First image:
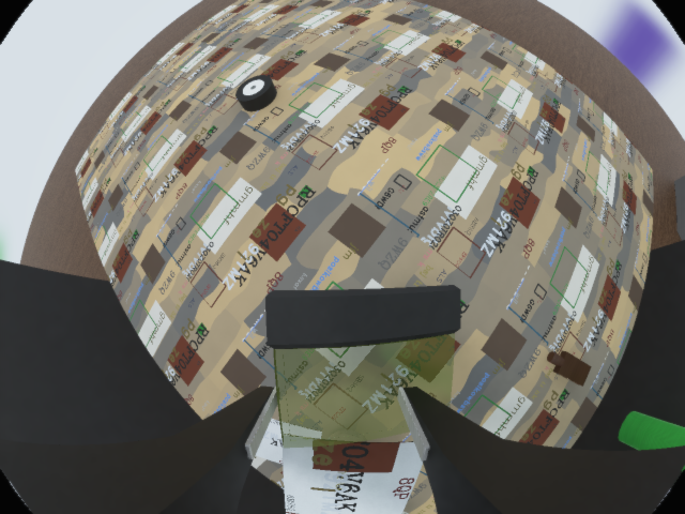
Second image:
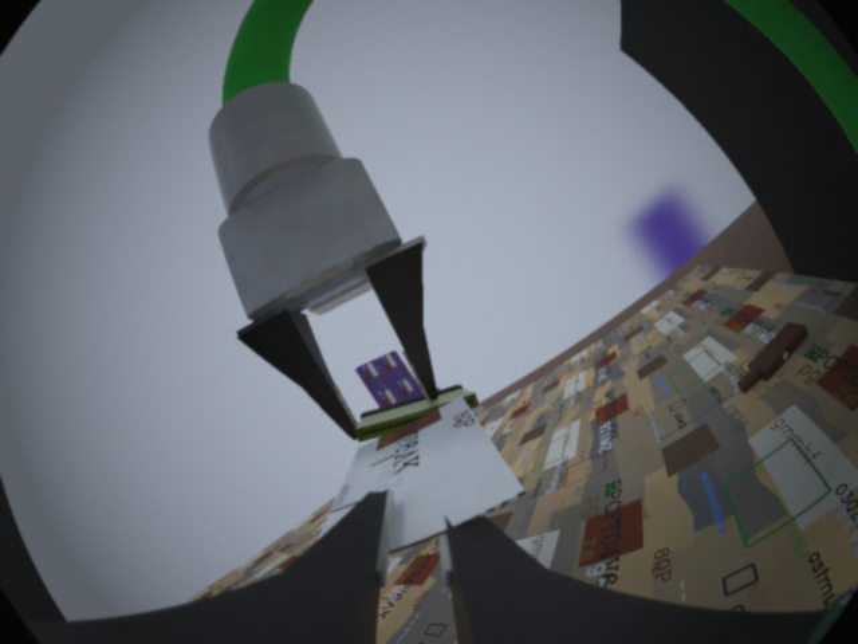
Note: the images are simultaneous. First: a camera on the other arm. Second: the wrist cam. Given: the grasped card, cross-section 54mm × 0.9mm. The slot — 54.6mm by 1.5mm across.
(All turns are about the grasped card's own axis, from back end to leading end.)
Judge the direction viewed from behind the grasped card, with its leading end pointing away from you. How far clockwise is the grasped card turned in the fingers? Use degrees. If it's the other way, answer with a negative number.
-27.0
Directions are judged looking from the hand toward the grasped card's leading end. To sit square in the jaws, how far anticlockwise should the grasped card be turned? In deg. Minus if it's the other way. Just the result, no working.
-27.0
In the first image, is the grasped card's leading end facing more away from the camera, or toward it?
Toward
